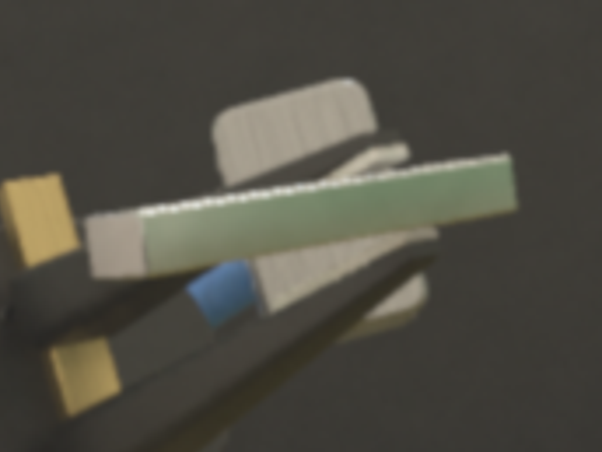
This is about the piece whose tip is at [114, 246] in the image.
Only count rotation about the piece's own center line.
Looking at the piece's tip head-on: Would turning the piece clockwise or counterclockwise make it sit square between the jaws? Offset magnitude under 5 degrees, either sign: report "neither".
Counterclockwise
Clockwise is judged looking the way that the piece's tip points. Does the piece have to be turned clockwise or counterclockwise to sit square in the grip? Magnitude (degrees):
17 degrees clockwise
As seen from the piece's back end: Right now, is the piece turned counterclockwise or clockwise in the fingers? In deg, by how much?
17 degrees counterclockwise
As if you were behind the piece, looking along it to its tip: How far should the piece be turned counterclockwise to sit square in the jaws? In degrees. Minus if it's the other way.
-17
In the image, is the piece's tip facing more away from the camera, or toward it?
Toward
